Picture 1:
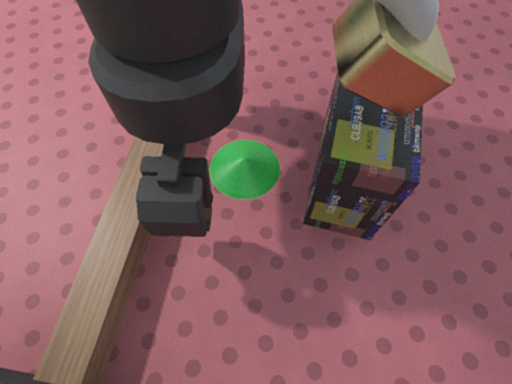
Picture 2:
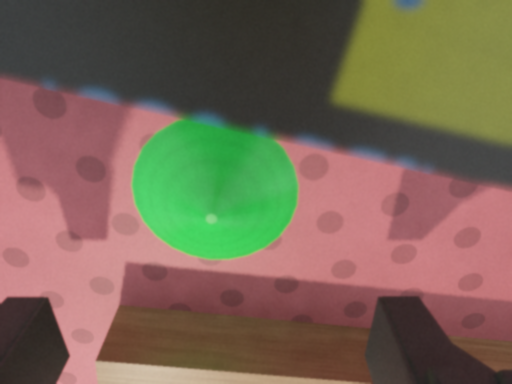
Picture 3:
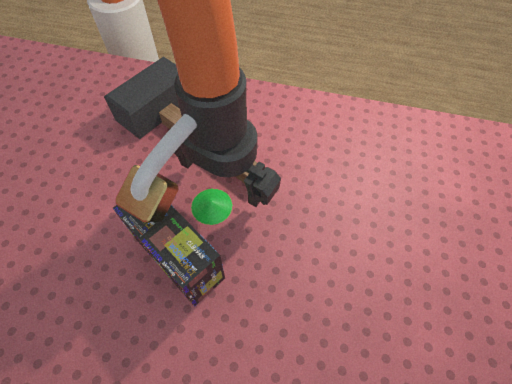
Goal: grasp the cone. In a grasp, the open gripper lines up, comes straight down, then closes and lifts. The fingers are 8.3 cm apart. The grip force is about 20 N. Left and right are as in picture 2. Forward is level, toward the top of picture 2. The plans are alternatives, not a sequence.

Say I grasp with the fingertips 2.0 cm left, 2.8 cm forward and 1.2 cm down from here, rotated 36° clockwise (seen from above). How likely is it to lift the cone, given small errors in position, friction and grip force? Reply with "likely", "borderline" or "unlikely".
unlikely

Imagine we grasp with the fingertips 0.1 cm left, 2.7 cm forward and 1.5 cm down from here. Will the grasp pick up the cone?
No.

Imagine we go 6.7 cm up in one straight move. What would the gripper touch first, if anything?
Nothing

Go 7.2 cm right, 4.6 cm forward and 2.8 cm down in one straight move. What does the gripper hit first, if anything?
The cone
